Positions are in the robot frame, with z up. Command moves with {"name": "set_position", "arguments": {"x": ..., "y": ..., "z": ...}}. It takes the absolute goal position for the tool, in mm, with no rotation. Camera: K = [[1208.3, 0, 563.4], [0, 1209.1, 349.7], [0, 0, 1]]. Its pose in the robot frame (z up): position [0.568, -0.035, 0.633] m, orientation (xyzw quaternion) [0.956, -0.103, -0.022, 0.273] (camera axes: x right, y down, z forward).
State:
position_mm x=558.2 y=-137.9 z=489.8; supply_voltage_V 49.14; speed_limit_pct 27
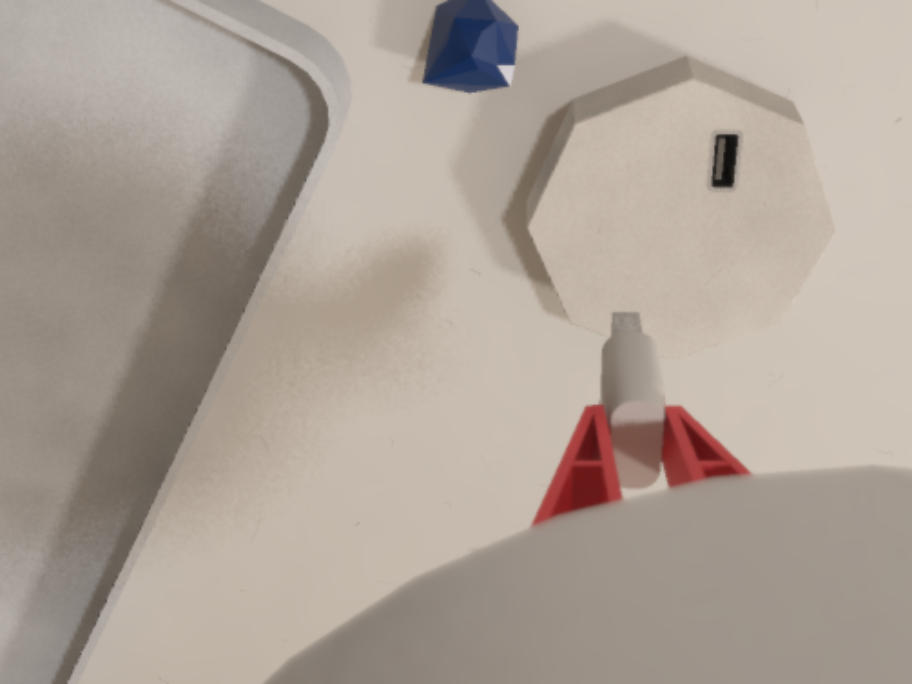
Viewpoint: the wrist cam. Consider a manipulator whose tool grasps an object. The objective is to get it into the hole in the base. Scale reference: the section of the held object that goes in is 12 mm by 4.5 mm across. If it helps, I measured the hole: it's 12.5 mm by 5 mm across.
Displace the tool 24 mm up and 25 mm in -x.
{"name": "set_position", "arguments": {"x": 533.2, "y": -137.9, "z": 513.8}}

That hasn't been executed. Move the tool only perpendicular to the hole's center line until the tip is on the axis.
{"name": "set_position", "arguments": {"x": 583.7, "y": -144.3, "z": 489.8}}
